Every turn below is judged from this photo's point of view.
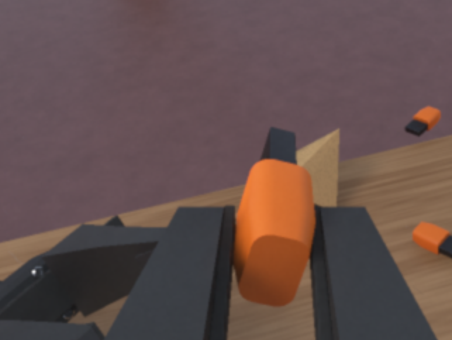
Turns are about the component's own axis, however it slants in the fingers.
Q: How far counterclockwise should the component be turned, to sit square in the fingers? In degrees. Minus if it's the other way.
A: 15
